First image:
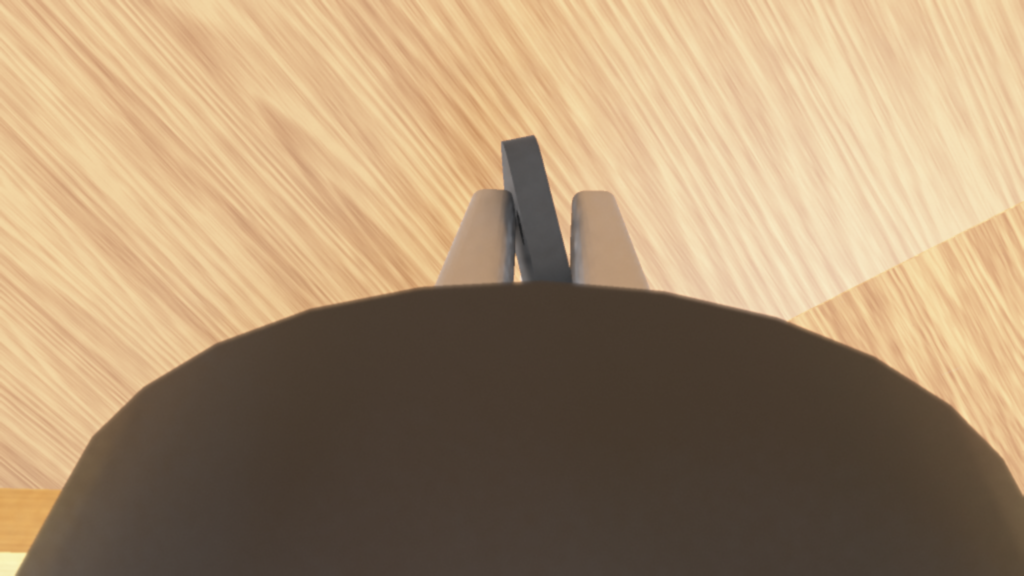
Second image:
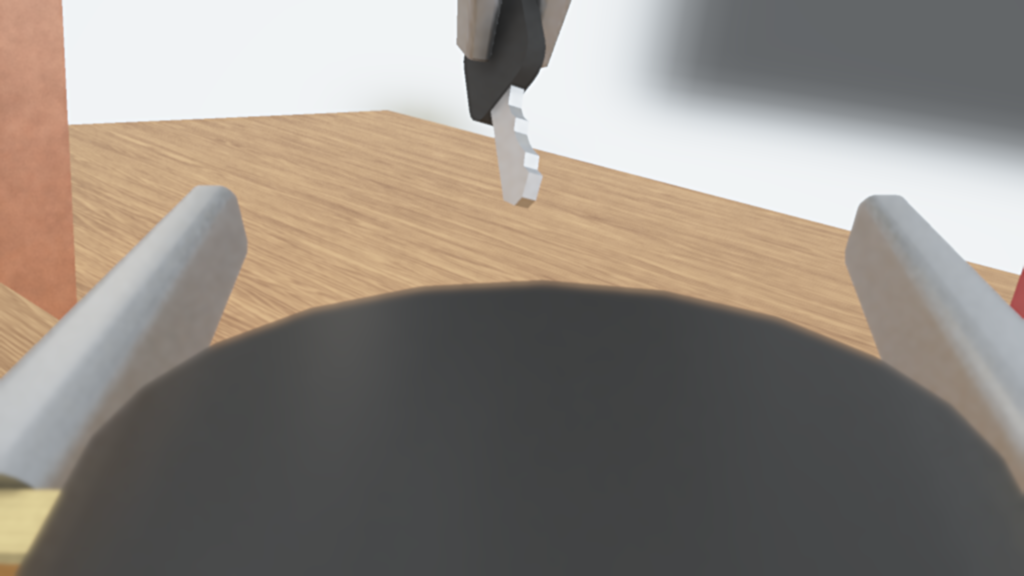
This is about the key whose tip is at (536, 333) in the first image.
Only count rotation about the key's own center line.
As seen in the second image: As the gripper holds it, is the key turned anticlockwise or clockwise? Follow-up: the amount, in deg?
14° clockwise

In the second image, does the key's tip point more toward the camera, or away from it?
toward

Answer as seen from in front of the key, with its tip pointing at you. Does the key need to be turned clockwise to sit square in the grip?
no
